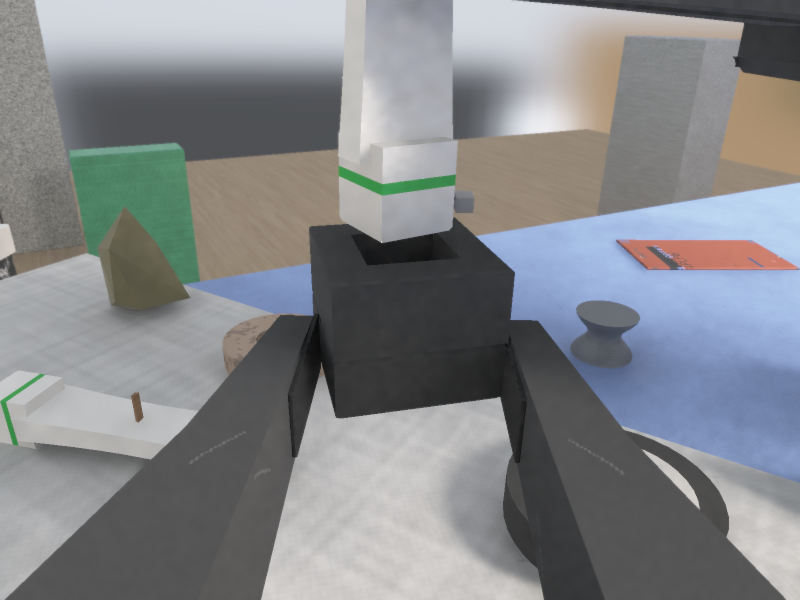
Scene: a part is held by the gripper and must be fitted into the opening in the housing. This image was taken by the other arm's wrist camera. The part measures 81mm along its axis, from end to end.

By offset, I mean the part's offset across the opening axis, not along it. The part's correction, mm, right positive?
1 mm
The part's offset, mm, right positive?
-1 mm
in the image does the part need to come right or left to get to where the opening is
right
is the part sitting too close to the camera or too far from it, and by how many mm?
too far from the camera, 2 mm
